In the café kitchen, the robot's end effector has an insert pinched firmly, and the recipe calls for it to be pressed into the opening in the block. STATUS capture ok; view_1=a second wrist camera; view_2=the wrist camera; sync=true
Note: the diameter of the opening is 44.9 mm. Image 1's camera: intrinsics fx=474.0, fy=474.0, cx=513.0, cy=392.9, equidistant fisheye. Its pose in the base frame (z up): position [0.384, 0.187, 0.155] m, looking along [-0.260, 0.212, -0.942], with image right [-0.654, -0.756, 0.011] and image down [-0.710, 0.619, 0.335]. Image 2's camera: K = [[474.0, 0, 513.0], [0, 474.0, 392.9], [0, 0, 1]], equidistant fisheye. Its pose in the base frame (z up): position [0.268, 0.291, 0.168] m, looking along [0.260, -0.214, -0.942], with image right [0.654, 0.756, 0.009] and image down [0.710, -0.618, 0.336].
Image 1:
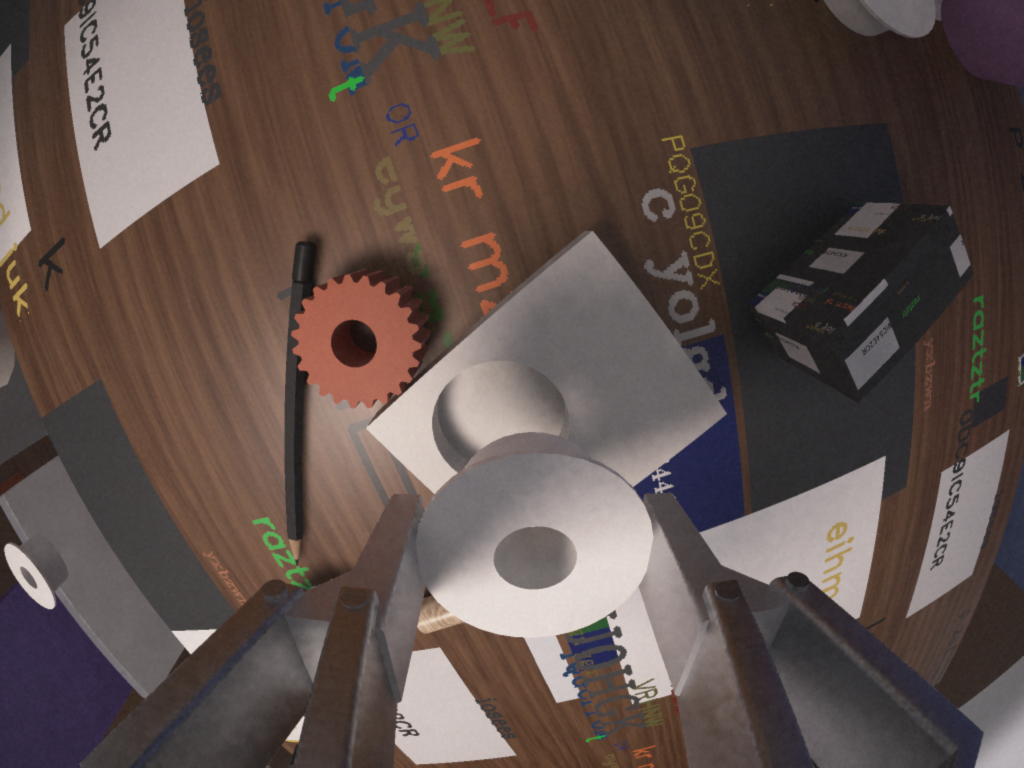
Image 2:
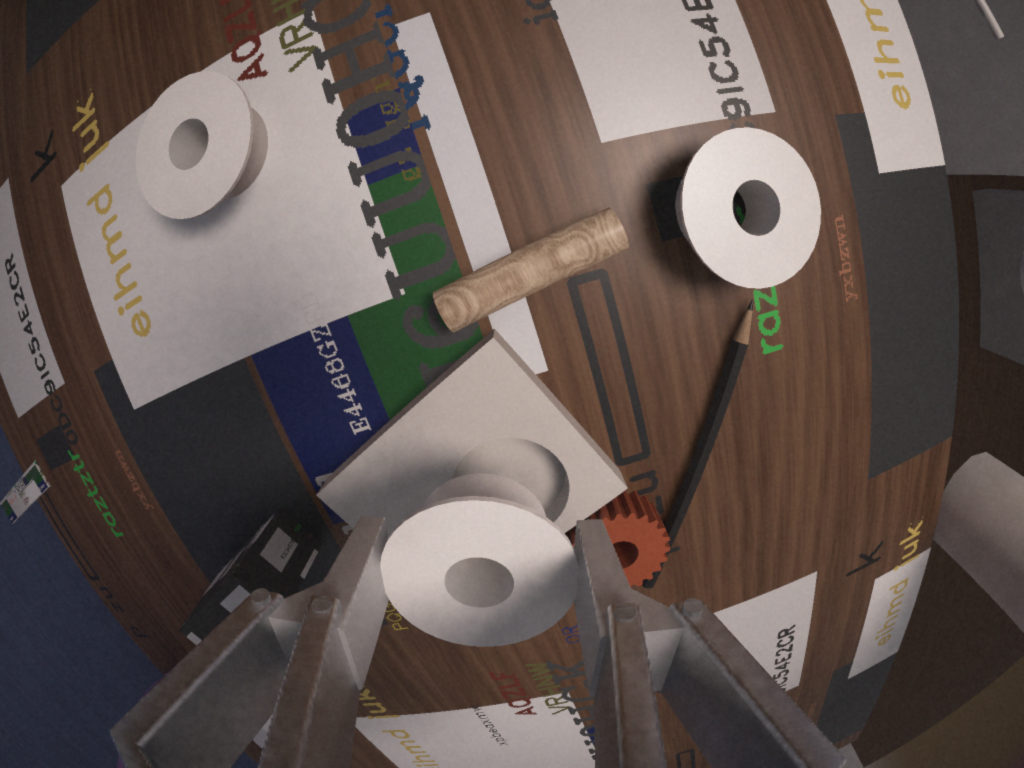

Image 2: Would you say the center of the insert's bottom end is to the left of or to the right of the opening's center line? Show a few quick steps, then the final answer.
Leading end at (483,528), opening at (510,491)
Gap along the axis ≈ 32.8 mm
Pushed straight in, it lands at (487,476)
Its miss has a component of 23.2 px to the left
Scale that way ≈ 2.68 px/mm
Offset = 23.2 / 2.68 = 8.7 mm
Final answer: Left

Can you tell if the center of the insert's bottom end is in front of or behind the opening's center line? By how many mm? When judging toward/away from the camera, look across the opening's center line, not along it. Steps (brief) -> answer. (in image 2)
Image 2: leading end at (483,528), opening at (510,491)
Image 1: leading end at (530,499), opening at (500,427)
Let g be the gap along the axis, d the offset away from image 2's camera, and s the offset to the right in image 2
s ≈ -8.7 mm
In image 2 it looks 11.5 mm out along the axis: 0.52 g + 0.85 d + 0.04 s = 11.5
In image 1 it looks 18.9 mm out along the axis: 0.4 g - 0.92 d = 18.9
Solving: g = 32.9 mm, d = -6.2 mm
Final answer: 6.2 mm in front
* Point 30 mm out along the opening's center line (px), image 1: (499,472)
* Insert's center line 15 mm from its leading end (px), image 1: (533,532)
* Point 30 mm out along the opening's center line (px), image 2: (510,539)
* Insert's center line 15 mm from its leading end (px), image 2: (480,559)
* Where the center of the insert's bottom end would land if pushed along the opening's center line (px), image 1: (526,445)

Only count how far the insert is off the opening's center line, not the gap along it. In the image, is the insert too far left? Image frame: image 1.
No

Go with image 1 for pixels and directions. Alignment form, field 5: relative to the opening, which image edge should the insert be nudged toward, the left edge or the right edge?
Left edge
